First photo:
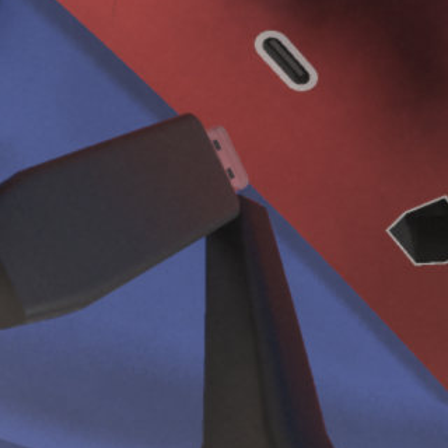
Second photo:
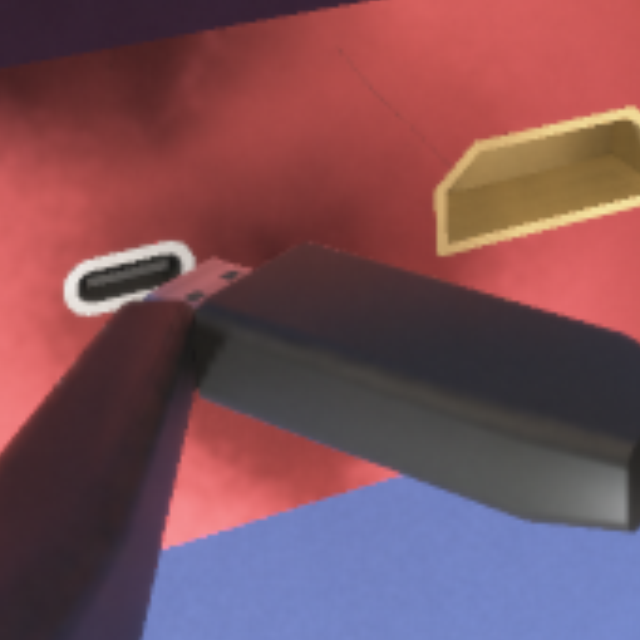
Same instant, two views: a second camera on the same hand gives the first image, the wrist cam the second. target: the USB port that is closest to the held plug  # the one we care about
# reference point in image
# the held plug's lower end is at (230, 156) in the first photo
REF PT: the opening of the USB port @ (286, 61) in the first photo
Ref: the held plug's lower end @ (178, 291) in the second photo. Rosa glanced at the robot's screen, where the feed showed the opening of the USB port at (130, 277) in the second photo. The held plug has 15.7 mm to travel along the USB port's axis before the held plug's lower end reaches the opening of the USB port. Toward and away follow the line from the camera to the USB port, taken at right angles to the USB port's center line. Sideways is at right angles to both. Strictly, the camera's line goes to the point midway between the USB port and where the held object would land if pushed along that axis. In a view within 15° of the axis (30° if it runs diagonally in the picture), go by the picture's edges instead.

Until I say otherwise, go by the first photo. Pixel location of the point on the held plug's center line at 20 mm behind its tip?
(126, 204)
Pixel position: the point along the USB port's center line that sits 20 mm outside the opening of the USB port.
(262, 160)
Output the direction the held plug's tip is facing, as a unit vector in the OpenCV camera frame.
[0.64, -0.31, 0.70]
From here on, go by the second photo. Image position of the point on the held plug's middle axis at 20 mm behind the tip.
(409, 367)
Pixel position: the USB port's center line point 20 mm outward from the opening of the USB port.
(202, 400)
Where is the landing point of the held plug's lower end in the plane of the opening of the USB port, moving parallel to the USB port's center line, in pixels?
(123, 205)
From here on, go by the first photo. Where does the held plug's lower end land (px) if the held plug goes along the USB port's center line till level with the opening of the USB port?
(252, 81)
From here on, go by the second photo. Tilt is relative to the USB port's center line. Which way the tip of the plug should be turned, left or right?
It should be turned to the right.
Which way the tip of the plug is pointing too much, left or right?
It points too much to the left.
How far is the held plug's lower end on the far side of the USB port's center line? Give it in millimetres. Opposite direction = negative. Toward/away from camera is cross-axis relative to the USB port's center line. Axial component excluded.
-6
